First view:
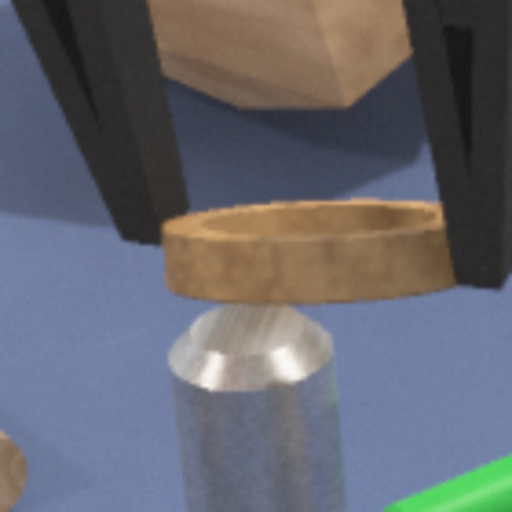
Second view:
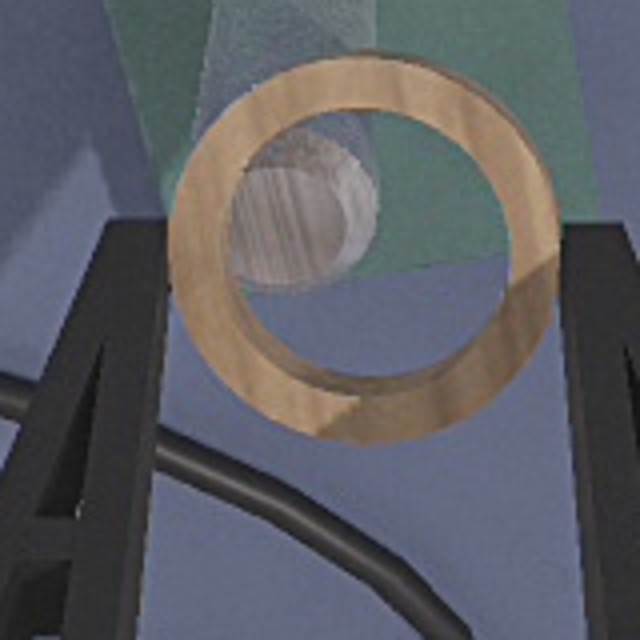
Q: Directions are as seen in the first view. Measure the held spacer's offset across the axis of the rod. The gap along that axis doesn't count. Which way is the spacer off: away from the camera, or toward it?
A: toward
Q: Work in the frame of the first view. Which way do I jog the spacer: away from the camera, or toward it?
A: away
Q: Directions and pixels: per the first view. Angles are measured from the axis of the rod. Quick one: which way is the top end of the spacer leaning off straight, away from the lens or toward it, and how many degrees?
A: Away from the lens, 19.3°
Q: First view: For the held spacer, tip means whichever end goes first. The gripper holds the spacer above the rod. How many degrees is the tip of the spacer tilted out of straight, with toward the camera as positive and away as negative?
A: +19.3°
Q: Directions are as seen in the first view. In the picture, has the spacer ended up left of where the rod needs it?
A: No
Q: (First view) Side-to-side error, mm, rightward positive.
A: 6.1 mm
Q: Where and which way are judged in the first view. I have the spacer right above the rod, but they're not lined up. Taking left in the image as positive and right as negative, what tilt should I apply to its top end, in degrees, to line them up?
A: 2.6°
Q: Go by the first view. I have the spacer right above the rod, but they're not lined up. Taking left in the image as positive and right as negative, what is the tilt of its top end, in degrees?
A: -2.6°
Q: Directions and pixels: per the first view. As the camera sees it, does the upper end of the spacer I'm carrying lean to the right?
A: Yes
